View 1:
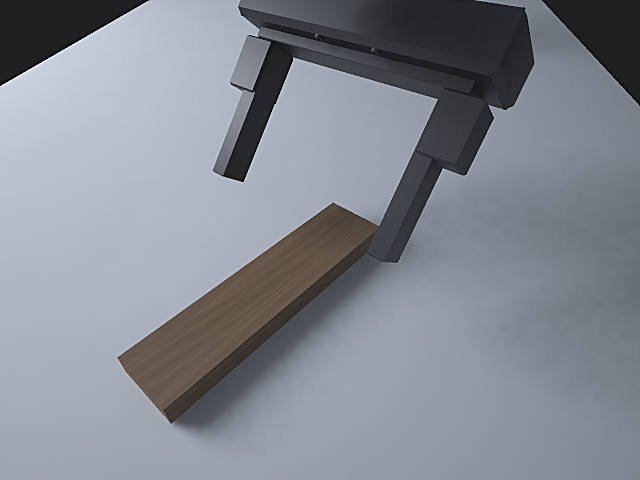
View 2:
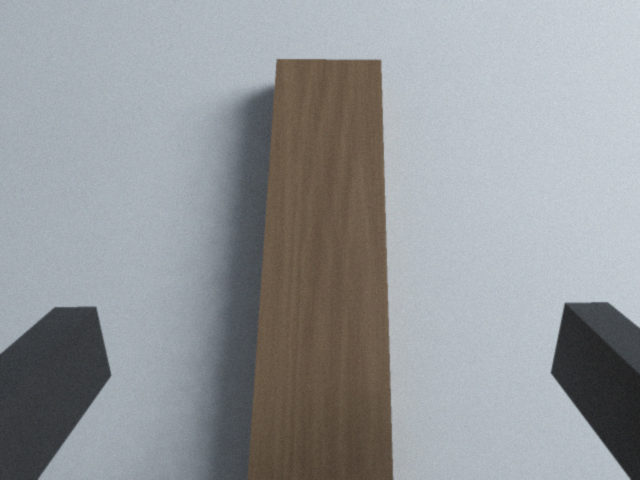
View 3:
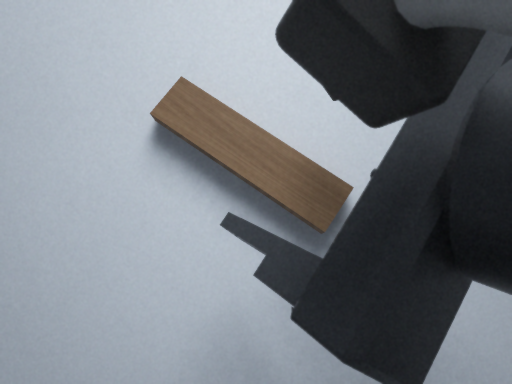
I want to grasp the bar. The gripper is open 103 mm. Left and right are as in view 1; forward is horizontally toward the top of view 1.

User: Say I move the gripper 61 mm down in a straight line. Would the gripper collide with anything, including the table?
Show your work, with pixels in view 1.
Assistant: Path of the gripper's tip: [296, 213] to [301, 287]
Height above the table: 45 mm to -16 mm
After 40 mm, a finger hits the table at [250, 230].
Answer: Yes.
